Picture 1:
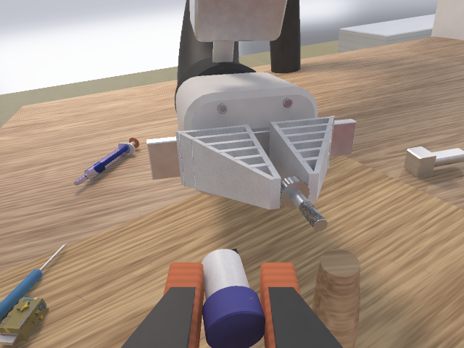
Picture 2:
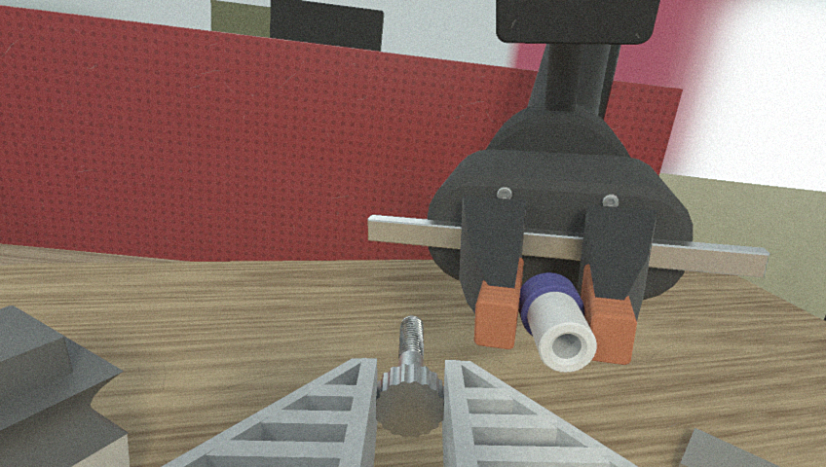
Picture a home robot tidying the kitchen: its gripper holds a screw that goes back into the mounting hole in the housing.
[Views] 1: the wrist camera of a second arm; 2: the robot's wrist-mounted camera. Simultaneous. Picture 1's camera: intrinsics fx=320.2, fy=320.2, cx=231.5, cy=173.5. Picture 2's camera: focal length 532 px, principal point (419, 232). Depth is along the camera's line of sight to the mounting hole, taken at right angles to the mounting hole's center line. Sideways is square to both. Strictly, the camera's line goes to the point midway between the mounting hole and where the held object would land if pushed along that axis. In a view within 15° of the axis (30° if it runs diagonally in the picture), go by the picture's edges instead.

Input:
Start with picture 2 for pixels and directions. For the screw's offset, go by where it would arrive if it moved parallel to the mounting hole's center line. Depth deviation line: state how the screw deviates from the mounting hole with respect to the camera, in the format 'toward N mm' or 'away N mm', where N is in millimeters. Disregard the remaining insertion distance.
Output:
toward 14 mm

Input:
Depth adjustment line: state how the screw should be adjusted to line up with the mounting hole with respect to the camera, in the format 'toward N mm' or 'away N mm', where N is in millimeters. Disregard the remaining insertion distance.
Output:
away 14 mm

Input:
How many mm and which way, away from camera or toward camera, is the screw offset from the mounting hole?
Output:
14 mm toward the camera.

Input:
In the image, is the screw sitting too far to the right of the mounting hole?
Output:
No

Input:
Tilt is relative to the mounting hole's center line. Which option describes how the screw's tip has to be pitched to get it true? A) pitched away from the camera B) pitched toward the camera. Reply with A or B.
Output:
A

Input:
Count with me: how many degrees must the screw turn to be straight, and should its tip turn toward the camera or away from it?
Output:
4.2 degrees, away from the camera.
